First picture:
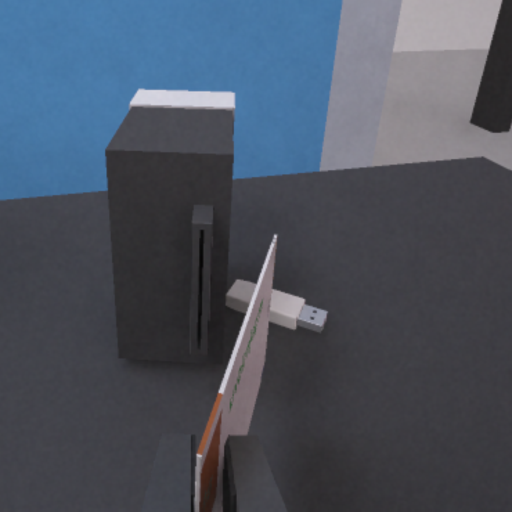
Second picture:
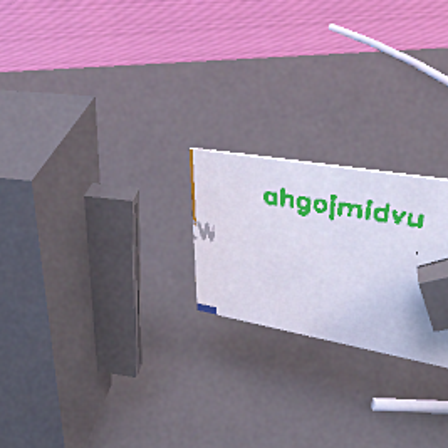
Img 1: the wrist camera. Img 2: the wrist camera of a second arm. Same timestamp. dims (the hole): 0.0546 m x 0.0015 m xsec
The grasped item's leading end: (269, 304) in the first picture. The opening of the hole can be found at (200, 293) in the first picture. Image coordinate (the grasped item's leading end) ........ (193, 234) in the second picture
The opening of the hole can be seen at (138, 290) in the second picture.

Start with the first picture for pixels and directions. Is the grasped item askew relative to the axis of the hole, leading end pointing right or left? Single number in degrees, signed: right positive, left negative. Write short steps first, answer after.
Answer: Leading end at (269, 304)
50 mm back along its center line: (236, 415)
If it were straight, that would be at (284, 435)
The difference has a component of 47.6 px left
At about 4.02 px/mm, that's 47.6 / 4.02 = 11.8 mm
Its tail end leans asin(11.8 / 50) = 14° that way, so its leading end points right
Answer: 14
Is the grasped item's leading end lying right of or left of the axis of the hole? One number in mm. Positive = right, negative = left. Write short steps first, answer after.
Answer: Leading end at (269, 304), hole at (200, 293)
Gap along the axis ≈ 10.9 mm
Pushed straight in, it lands at (266, 285)
Its miss has a component of 66.7 px right
Scale that way ≈ 2.74 px/mm
Offset = 66.7 / 2.74 = 24.3 mm
Answer: 24.3
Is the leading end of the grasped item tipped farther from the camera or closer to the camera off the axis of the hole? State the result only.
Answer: farther
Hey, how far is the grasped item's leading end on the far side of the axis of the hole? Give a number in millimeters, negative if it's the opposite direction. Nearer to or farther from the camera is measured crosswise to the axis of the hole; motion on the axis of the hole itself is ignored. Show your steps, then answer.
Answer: The first picture: leading end at (269, 304), hole at (200, 293)
The second picture: leading end at (193, 234), hole at (138, 290)
Let g be the gap along the axis, d the offset away from the first picture's camera, and s the offset to the right in the first picture
s ≈ 24.3 mm
In the first picture it looks 1.8 mm out along the axis: 0.62 g + 0.78 d - 0.08 s = 1.8
In the second picture it looks 14.2 mm out along the axis: 0.98 g + 0.14 d + 0.17 s = 14.2
Solving: g = 10.8 mm, d = -3.8 mm
Answer: -3.8
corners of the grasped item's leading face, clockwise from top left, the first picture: (274, 237), (277, 238), (264, 365), (261, 364)
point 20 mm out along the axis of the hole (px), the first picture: (197, 331)
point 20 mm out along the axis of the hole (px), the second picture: (207, 299)
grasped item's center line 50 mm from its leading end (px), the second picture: (362, 265)
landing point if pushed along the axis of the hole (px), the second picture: (158, 230)
